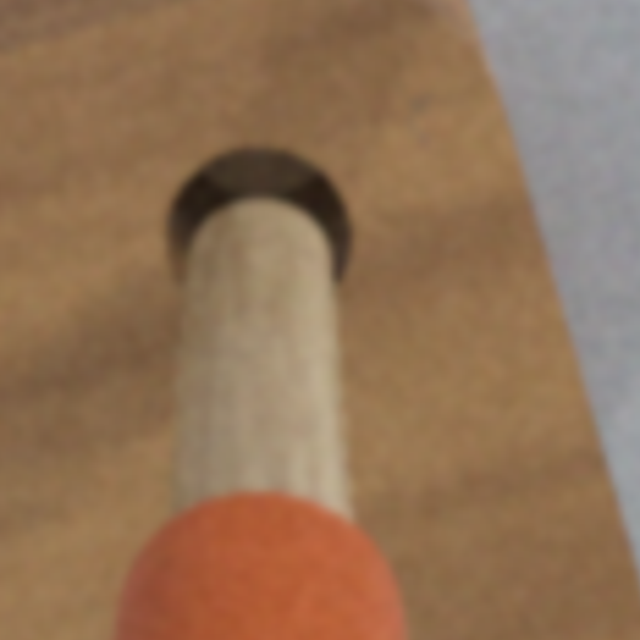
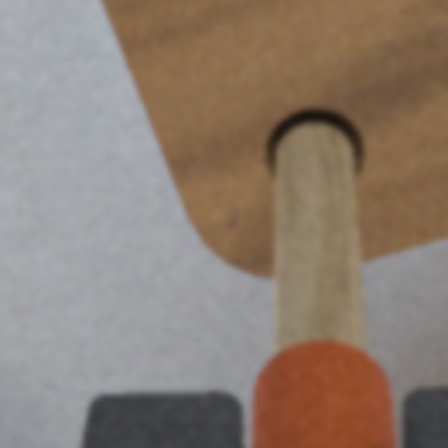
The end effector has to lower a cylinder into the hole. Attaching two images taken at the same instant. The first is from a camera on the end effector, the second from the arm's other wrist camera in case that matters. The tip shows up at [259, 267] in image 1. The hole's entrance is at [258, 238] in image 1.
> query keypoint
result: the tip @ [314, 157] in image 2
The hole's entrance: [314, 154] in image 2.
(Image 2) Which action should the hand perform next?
It's lined up and straight, so slide it straight in.
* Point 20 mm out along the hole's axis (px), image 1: [255, 409]
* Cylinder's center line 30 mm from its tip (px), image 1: [259, 572]
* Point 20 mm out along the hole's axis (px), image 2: [320, 279]
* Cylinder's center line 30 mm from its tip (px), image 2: [320, 364]
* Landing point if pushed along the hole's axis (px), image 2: [314, 146]
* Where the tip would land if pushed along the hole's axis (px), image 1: [259, 253]
